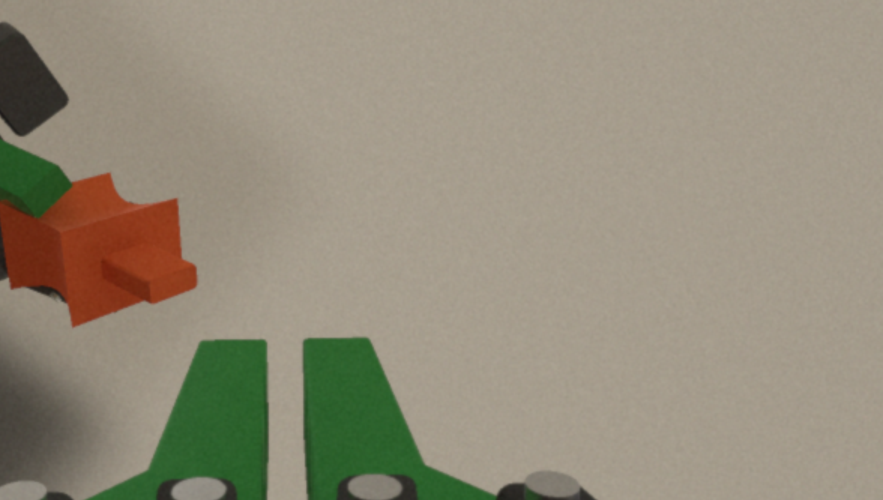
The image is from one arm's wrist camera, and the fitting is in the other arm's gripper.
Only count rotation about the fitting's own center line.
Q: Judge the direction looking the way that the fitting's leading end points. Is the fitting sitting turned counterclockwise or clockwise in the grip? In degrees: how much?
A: Counterclockwise, 30°

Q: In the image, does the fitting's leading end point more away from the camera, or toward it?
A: Toward

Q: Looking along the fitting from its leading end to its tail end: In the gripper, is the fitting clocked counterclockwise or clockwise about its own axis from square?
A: Clockwise
